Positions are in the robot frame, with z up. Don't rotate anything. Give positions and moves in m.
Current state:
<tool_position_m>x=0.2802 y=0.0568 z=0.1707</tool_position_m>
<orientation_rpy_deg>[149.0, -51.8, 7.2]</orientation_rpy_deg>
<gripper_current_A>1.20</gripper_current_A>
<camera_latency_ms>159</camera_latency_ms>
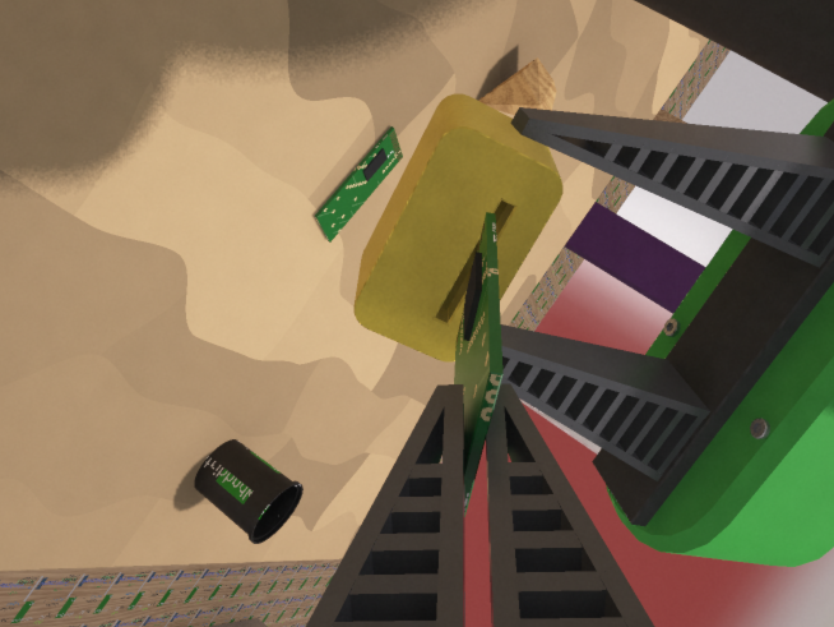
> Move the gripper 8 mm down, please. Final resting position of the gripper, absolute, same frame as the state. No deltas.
x=0.2802 y=0.0568 z=0.1627

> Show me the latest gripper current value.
1.20 A
